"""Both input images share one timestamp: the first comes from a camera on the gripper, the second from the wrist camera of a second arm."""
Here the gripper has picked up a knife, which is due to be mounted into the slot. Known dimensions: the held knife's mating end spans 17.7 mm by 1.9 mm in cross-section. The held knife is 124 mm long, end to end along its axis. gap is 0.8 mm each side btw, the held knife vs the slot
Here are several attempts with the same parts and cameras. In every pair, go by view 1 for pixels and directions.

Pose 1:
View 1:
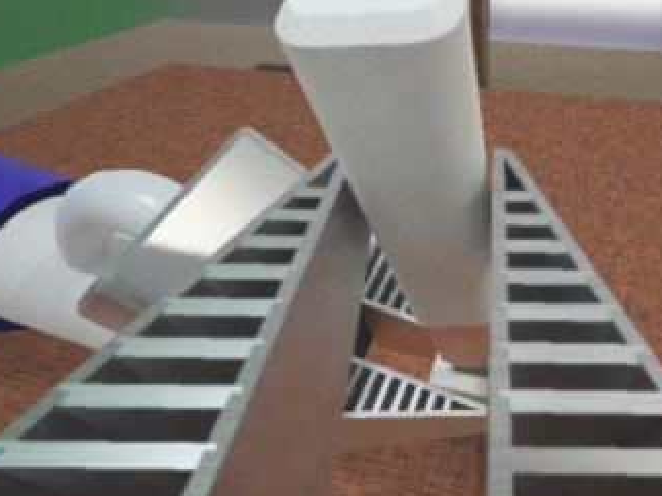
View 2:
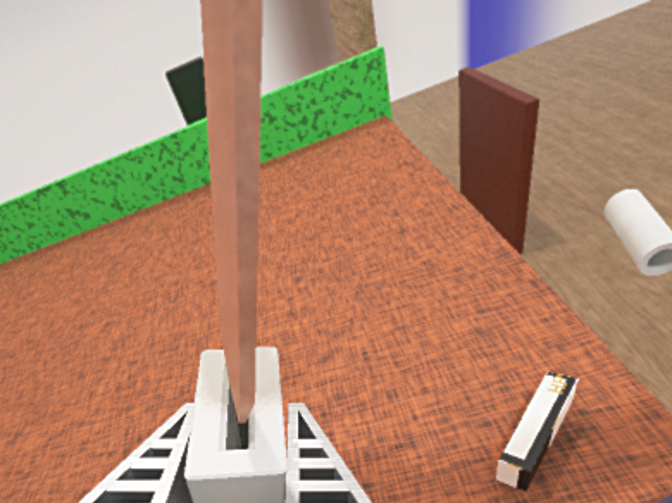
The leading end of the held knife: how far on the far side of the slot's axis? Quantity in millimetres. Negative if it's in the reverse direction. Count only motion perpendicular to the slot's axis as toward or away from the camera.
0.5
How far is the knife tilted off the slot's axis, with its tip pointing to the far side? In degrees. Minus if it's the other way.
4
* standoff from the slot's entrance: 2.4 mm

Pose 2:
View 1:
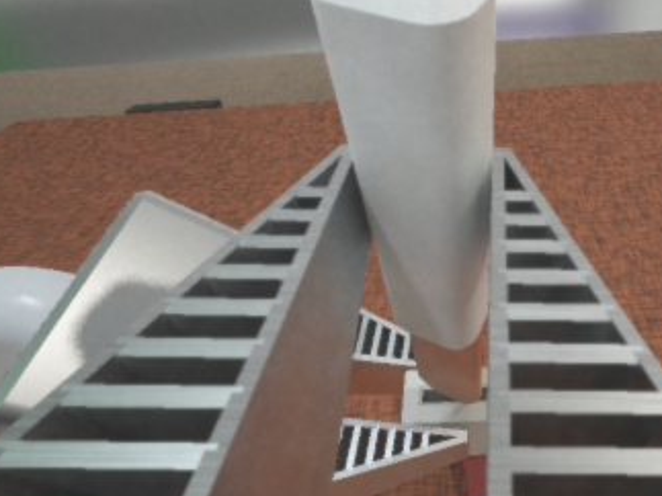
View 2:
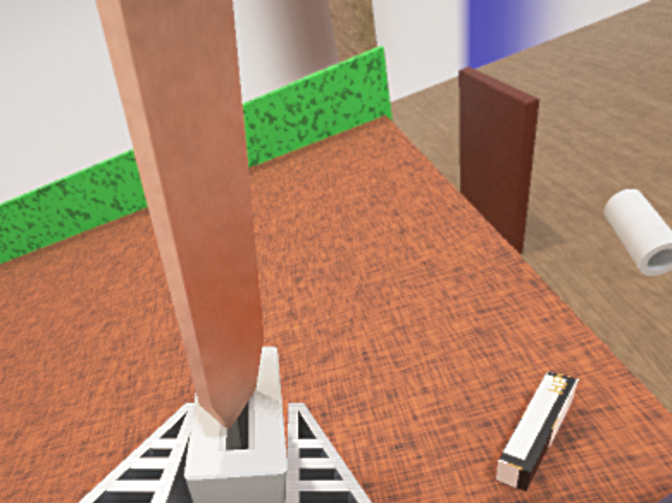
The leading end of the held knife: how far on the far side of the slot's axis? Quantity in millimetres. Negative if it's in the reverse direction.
-0.3
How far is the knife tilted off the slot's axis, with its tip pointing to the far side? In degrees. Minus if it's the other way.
-1
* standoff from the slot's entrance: 0.2 mm

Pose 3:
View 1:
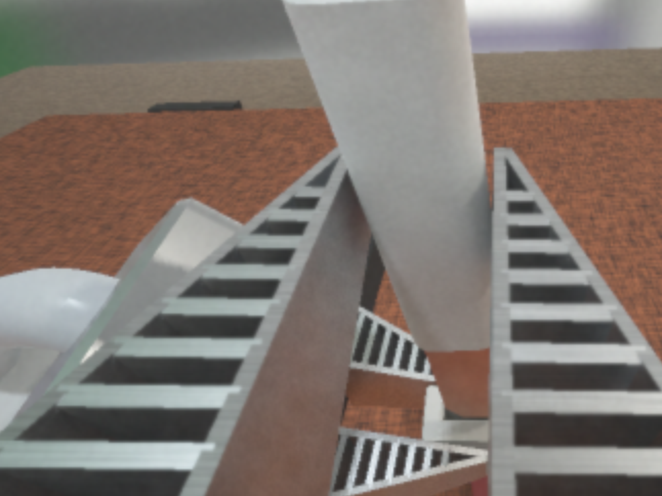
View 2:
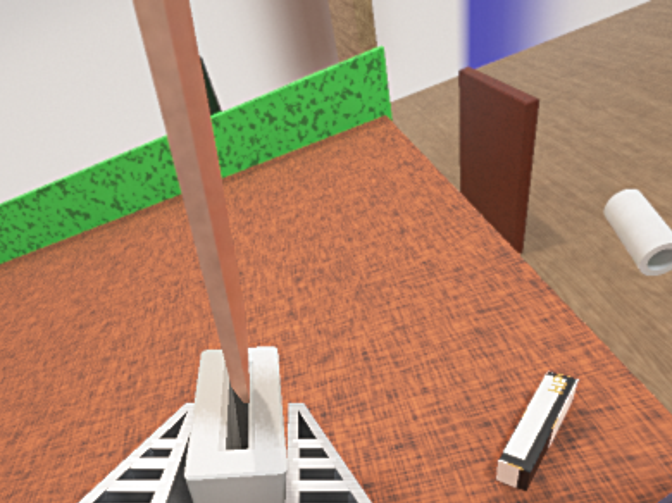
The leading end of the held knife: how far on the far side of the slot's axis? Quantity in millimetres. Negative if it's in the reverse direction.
-1.7
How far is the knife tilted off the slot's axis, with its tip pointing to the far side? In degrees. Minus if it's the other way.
-3
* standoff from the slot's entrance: 3.4 mm

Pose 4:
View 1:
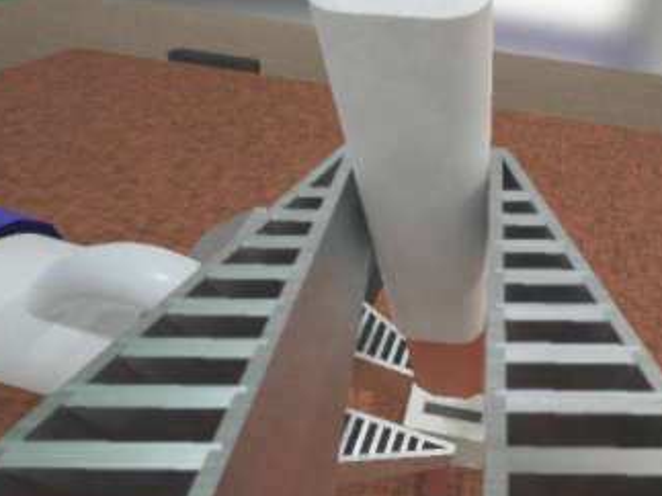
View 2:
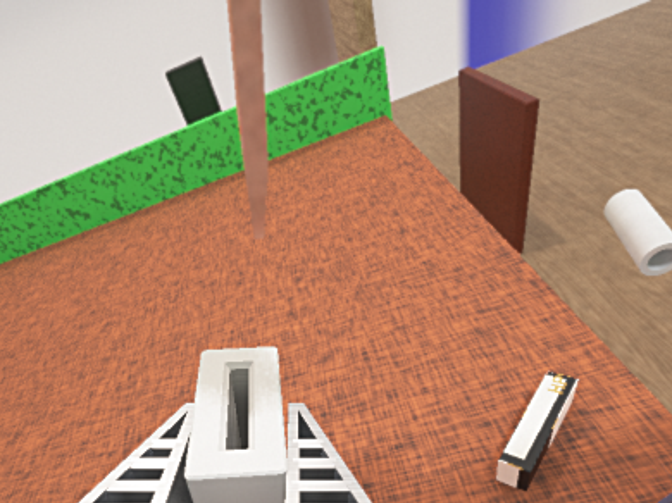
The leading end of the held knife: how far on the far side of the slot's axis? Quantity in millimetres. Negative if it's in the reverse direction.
-5.1
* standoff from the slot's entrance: 29.4 mm

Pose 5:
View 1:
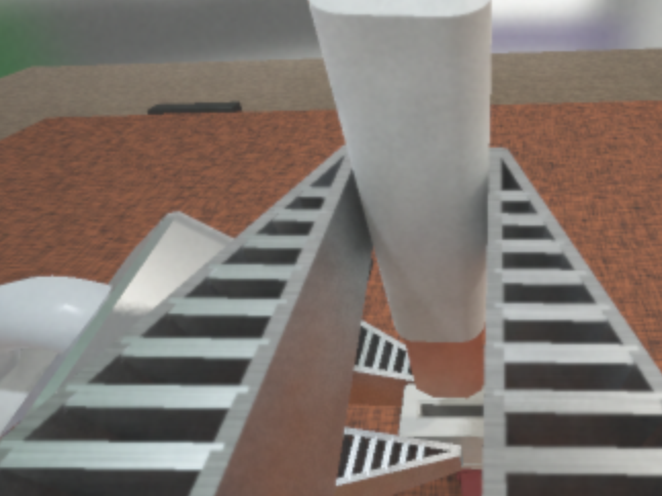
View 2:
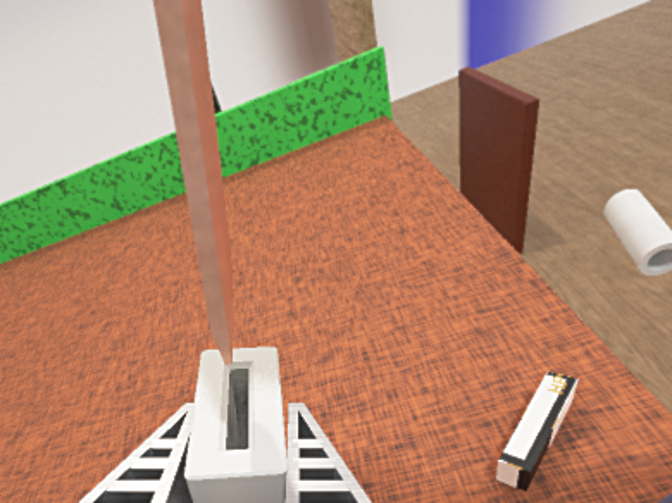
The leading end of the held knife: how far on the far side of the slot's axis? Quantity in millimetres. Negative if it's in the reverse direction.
0.0
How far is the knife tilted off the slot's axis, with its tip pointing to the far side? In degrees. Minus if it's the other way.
0
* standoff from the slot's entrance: 11.2 mm

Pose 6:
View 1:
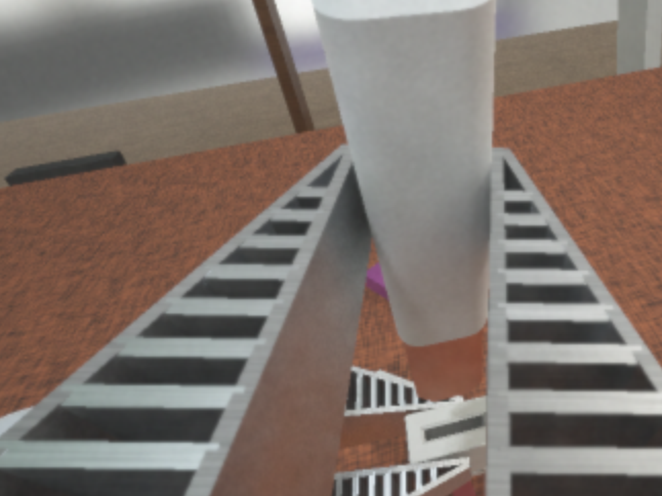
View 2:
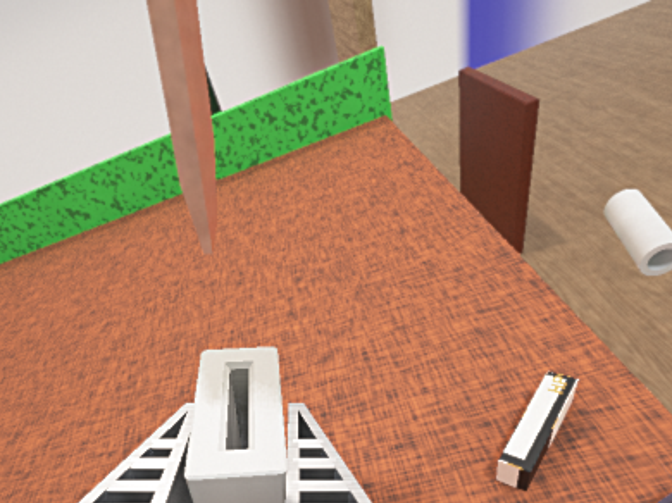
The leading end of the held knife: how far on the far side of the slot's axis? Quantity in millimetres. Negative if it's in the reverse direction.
0.4
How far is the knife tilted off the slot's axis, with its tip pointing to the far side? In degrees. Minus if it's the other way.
0
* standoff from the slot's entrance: 26.5 mm
